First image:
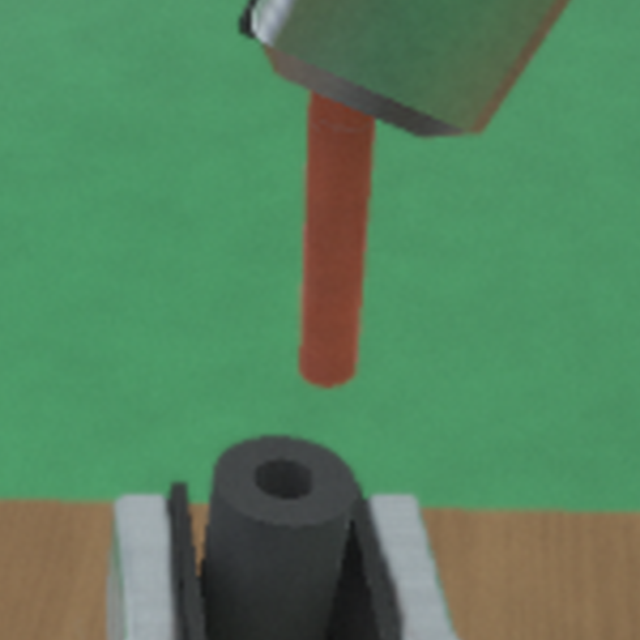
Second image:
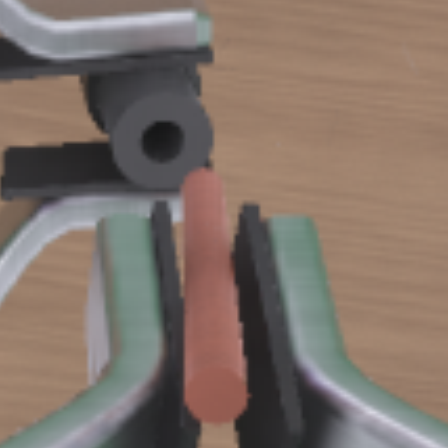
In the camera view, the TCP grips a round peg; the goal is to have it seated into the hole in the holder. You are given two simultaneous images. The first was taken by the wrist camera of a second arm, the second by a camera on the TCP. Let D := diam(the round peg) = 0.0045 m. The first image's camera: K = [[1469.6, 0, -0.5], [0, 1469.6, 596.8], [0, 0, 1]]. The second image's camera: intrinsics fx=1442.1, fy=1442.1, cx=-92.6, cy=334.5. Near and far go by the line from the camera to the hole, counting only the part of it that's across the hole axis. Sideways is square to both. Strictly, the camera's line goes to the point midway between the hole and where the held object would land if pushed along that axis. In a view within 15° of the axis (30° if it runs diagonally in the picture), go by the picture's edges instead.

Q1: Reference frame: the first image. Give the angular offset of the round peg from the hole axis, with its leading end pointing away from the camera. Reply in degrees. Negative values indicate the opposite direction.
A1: 9
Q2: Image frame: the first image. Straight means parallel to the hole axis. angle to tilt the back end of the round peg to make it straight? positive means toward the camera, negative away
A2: -9°
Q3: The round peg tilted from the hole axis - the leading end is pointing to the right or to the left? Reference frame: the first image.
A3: right
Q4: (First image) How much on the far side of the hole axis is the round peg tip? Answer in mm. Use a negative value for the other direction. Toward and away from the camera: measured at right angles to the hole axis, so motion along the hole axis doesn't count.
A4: 4
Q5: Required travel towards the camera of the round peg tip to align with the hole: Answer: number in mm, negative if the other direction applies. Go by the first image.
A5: 4
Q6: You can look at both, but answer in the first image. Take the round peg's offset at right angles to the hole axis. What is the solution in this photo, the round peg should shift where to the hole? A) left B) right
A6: A
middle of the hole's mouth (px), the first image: (284, 479)
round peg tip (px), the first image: (327, 367)
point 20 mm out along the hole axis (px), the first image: (321, 266)
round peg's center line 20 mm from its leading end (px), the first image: (339, 154)
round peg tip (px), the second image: (202, 188)
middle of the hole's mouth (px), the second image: (162, 141)
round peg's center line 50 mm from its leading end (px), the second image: (212, 342)
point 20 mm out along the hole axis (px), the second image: (188, 205)
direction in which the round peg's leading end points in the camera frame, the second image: [0.17, -0.34, 0.92]
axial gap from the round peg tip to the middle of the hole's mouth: 9 mm
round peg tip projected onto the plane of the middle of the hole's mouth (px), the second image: (191, 160)
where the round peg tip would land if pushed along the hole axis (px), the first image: (311, 454)
